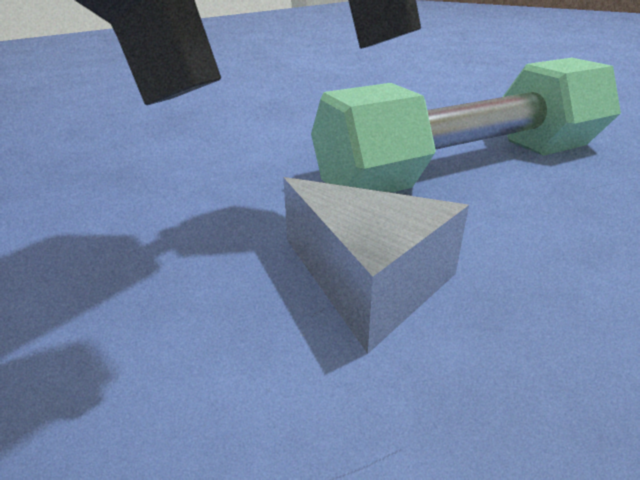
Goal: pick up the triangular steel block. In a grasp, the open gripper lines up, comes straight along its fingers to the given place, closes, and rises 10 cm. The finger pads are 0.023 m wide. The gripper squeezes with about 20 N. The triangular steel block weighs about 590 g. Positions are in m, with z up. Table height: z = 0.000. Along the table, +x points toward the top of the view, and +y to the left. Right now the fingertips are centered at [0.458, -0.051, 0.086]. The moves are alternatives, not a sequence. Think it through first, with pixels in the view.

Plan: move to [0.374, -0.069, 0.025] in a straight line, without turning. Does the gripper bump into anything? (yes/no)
Path of the gripper's tip: [309, 60] to [376, 380]
Height above the table: 0.086 m to 0.025 m
After 0.084 m, a finger hits the triangular steel block at [417, 218].
Answer: yes

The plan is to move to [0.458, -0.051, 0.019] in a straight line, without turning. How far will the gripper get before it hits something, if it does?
Path of the gripper's tip: [309, 60] to [313, 229]
Height above the table: 0.086 m to 0.019 m
After 0.045 m, a finger hits the dumbbell at [363, 104].
Answer: About 0.045 m

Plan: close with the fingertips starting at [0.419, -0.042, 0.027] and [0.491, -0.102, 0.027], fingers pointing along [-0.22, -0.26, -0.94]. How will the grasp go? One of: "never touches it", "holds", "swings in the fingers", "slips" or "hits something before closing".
Open fingertips: [283, 270] and [420, 176]
Their height above the table: 0.027 m
Way in: clear.
The fingers overlap it by 0.011 m from their tips.
Width at the pads: 0.043 m
Once gripped, the pads press on it about 25° from head-on.
Weight: about 590 g
Center of mass: [368, 250]
The pads can hold that.
Answer: holds

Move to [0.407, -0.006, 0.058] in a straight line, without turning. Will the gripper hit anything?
Path of the gripper's tip: [309, 60] to [145, 206]
Height above the table: 0.086 m to 0.058 m
Nothing is in the way.
Answer: No.
